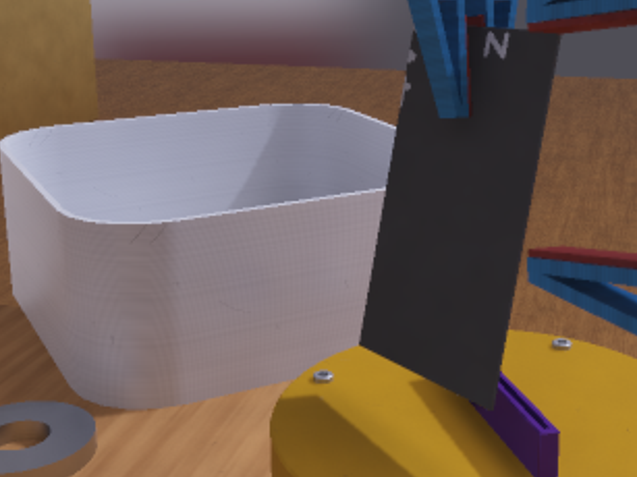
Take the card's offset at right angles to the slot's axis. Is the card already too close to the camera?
Yes
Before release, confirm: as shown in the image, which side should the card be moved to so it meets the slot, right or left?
Right
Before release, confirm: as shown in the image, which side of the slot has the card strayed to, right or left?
Left
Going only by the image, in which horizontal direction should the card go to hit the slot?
Rightward
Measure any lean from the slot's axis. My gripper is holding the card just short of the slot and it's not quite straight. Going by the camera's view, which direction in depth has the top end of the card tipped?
Away from the camera
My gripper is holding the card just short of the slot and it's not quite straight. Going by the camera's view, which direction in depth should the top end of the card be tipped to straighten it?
Toward the camera
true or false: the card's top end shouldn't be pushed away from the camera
true
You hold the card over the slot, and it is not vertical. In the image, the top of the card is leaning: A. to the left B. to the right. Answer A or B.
B
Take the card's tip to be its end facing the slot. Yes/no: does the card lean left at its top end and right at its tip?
no
